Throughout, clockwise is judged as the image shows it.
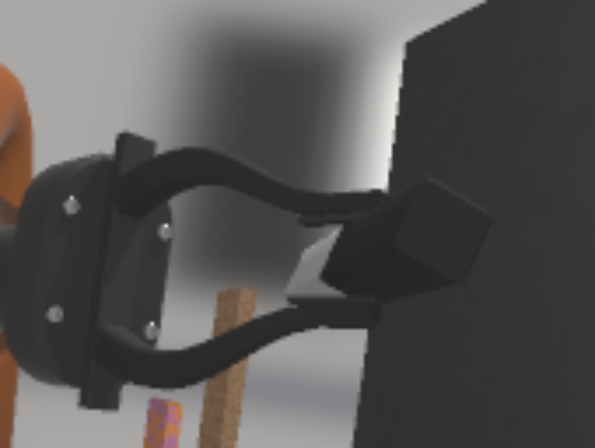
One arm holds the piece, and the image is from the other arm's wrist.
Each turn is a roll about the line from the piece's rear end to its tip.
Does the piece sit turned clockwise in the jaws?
Yes
